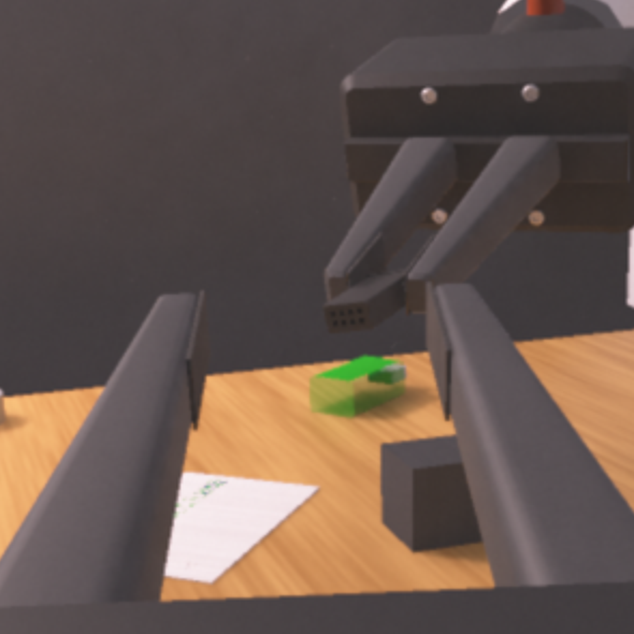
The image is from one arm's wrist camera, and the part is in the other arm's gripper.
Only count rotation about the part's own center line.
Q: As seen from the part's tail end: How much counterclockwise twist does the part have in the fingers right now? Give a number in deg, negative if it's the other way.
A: -10

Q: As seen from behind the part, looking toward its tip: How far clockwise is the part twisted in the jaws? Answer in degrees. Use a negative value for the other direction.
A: 10

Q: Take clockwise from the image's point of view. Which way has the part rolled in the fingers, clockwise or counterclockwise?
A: Counterclockwise

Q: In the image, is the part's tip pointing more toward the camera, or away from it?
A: Toward
